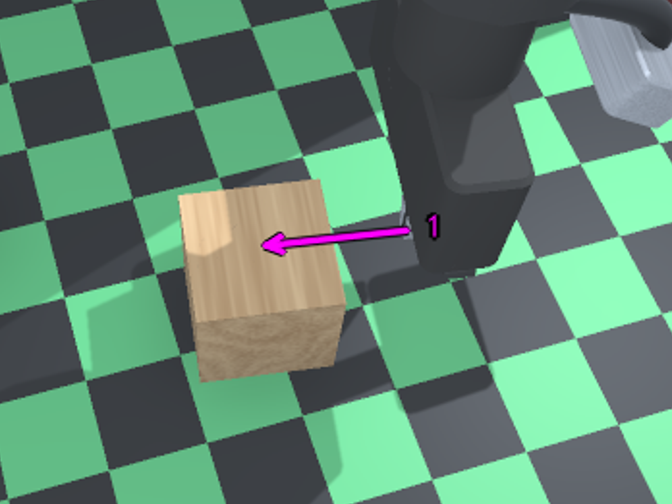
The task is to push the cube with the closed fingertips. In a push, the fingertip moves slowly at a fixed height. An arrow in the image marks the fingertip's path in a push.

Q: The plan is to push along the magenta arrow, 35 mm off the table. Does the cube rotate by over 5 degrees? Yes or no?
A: Yes
